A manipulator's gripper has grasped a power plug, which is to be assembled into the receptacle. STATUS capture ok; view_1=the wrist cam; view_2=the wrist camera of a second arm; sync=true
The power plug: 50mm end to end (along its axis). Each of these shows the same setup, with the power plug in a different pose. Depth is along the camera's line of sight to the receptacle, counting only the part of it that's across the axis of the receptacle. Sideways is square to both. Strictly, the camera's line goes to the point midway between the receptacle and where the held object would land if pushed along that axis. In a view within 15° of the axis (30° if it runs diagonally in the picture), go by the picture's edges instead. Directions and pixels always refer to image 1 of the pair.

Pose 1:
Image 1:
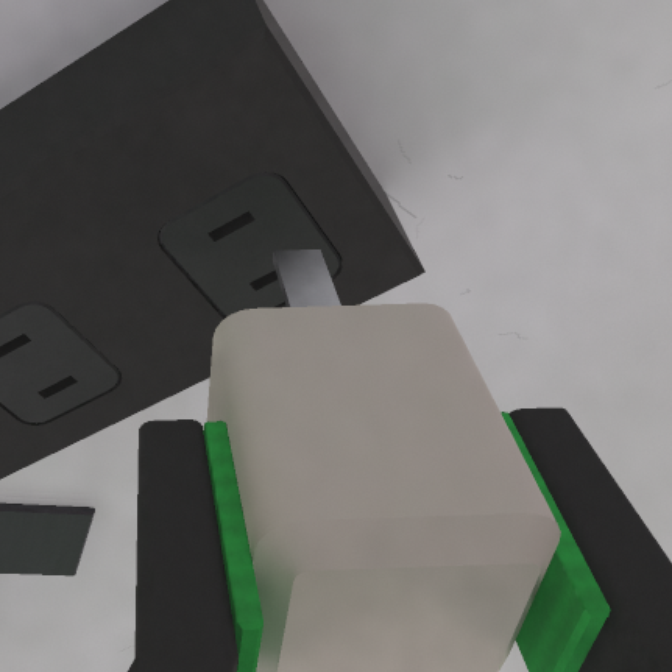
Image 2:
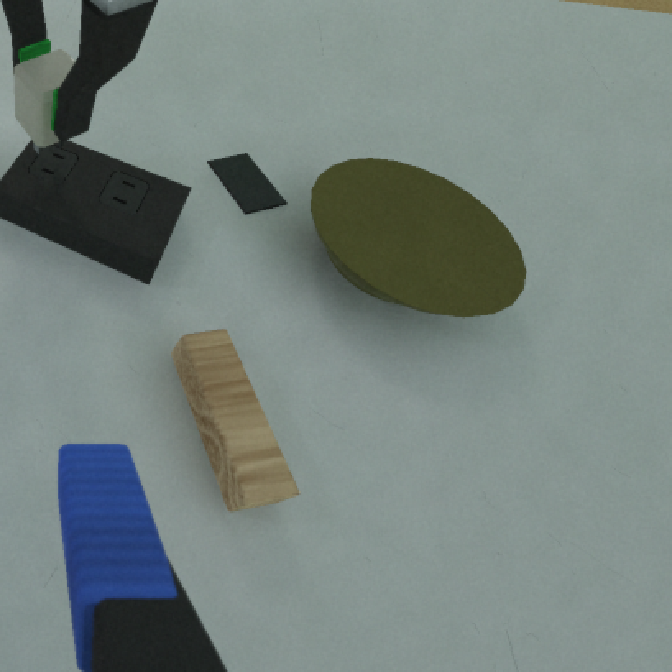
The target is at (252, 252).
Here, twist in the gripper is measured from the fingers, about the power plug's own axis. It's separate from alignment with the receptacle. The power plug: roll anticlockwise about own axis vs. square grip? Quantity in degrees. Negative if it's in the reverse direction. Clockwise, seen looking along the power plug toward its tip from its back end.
0

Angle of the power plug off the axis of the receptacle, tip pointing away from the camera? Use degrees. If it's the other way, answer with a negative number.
4

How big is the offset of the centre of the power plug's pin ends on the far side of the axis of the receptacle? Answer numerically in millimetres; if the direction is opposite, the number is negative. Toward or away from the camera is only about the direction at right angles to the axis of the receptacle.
-1.2

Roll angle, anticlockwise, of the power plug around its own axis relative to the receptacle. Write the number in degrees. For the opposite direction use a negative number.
-34

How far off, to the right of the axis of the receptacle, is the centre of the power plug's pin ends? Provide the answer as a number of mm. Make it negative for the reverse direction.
3.7

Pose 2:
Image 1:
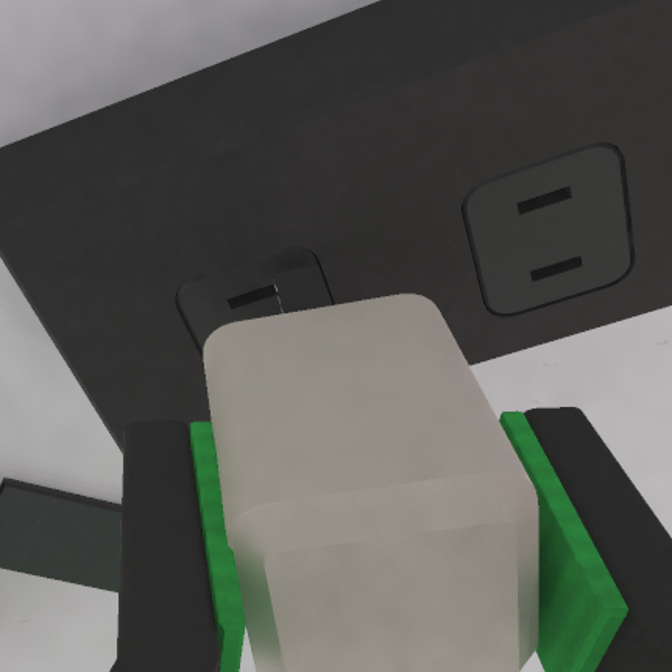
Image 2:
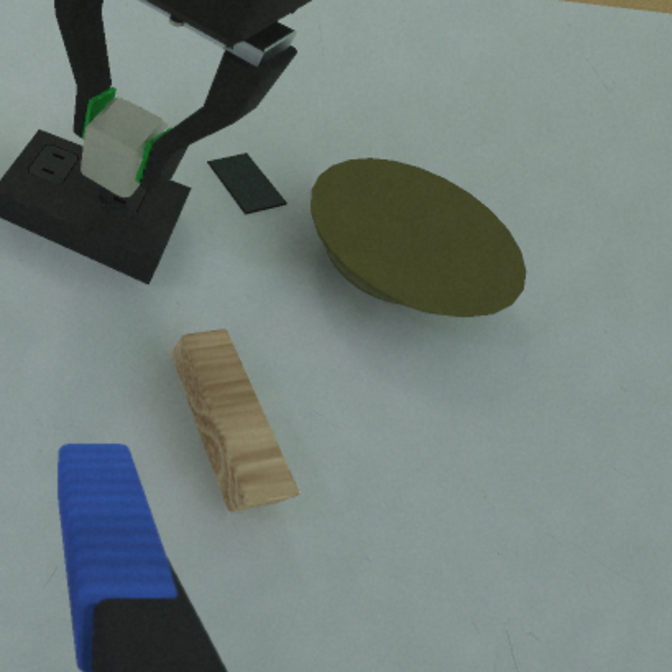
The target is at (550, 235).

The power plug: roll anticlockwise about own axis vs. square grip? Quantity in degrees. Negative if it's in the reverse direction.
12

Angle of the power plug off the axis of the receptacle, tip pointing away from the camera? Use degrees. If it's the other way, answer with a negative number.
8

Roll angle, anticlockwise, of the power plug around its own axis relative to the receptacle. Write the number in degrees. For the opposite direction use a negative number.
-10

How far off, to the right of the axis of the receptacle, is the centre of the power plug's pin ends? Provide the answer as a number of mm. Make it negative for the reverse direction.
-34.0

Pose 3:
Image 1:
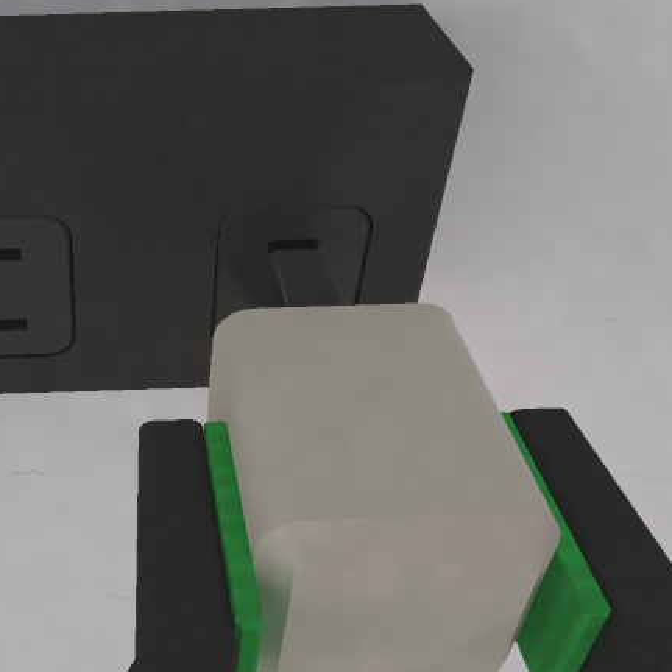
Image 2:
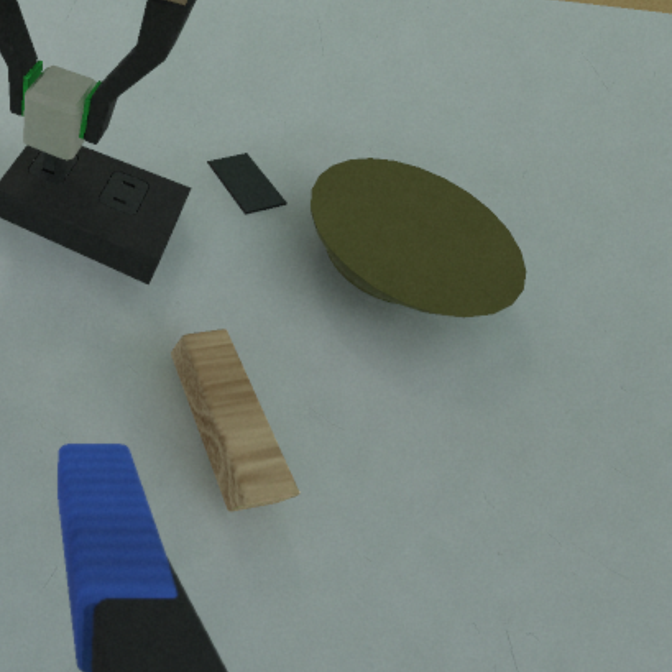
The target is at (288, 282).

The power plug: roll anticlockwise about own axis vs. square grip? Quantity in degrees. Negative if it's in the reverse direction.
0

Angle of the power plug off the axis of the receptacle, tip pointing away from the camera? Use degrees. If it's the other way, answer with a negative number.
0

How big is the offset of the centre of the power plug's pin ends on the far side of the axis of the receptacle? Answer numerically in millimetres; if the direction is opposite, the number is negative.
0.0

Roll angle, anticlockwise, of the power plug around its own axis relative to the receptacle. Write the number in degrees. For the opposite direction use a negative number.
0

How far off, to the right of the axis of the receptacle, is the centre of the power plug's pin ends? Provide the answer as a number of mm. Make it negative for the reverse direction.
0.0

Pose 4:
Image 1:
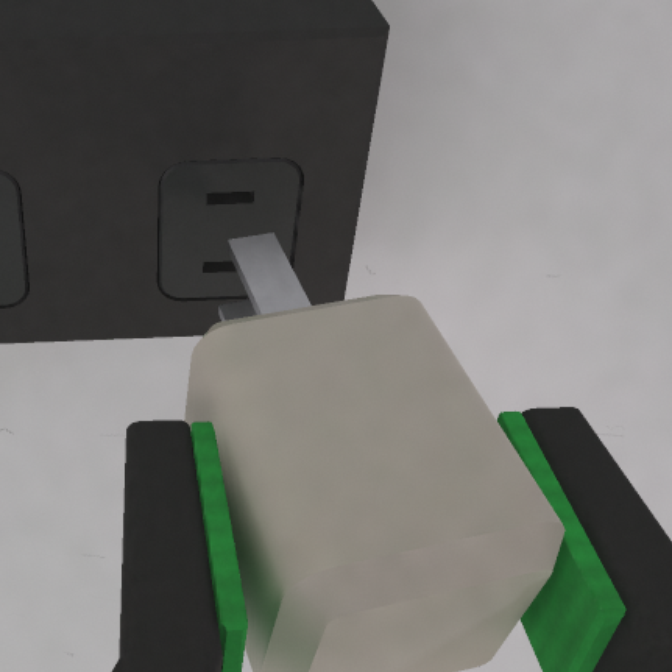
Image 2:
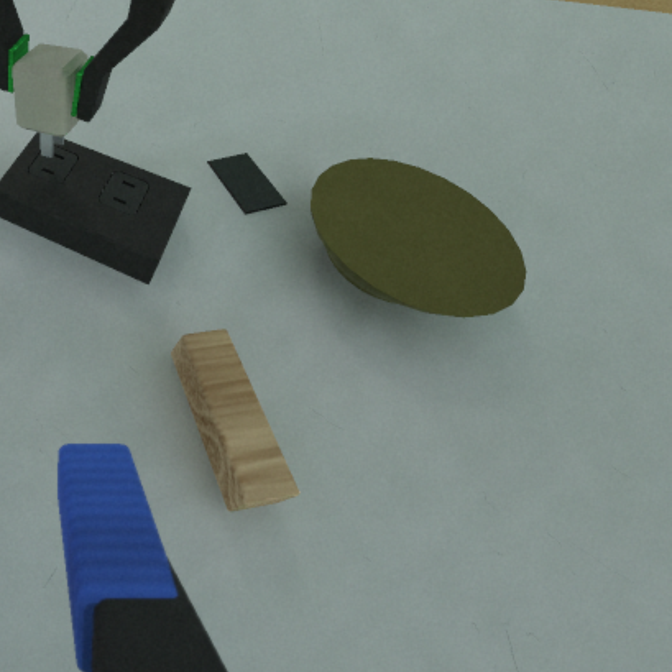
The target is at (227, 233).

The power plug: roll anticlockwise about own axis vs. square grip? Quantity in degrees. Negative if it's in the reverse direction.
-1

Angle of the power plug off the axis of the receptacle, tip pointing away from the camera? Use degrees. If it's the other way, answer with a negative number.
-10

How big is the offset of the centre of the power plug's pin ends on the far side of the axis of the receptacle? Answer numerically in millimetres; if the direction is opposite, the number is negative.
-2.7

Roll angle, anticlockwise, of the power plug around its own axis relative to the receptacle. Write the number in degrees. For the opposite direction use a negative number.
-1

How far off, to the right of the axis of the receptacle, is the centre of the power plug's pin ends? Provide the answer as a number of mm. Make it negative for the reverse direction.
0.9
